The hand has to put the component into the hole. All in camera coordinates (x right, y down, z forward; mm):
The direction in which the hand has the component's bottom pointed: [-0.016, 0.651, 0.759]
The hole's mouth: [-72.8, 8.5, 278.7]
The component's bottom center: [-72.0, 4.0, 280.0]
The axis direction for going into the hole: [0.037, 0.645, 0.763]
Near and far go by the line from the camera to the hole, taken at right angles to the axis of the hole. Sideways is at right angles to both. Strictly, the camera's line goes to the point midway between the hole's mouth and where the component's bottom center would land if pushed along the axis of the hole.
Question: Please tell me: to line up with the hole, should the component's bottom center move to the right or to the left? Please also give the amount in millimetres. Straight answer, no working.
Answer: 2.6 mm left
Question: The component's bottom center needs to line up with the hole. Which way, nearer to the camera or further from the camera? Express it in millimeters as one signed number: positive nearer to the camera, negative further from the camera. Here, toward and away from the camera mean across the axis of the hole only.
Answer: 3.5
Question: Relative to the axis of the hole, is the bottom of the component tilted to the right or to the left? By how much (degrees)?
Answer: 3° left
